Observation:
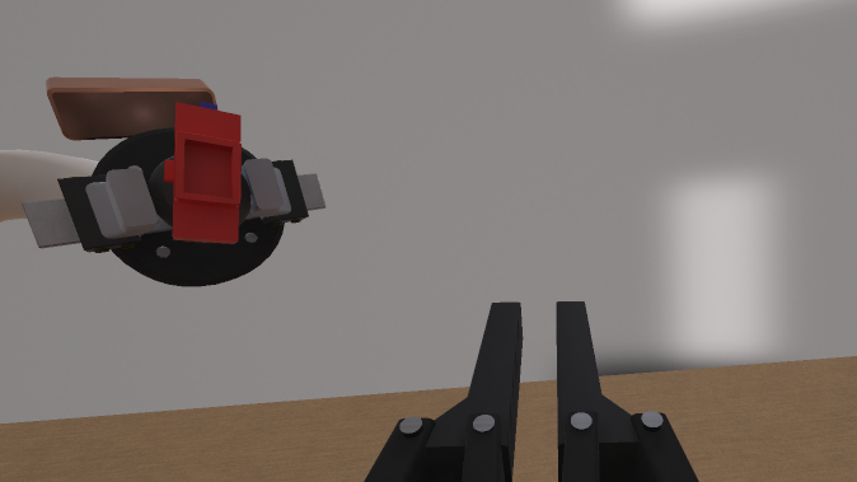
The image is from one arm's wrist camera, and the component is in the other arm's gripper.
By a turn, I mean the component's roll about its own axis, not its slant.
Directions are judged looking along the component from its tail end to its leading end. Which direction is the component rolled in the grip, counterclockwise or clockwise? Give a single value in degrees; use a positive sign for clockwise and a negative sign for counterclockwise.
-16

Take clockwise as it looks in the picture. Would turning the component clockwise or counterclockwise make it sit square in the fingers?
counterclockwise

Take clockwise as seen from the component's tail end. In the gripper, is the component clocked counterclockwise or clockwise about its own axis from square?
counterclockwise

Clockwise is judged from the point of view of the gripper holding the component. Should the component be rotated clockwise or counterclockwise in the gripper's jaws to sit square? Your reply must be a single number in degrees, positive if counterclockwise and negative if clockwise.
-16
